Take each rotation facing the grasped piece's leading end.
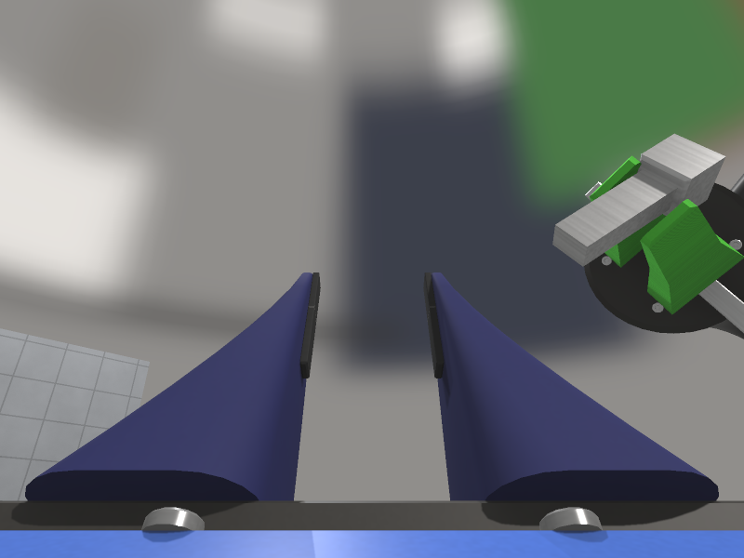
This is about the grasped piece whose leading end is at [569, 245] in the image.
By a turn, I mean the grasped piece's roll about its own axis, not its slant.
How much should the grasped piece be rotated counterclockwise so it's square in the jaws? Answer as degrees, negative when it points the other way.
-12.7
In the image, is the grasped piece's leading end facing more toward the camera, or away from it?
toward
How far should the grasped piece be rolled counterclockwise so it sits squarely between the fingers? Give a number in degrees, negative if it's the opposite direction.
-12.7
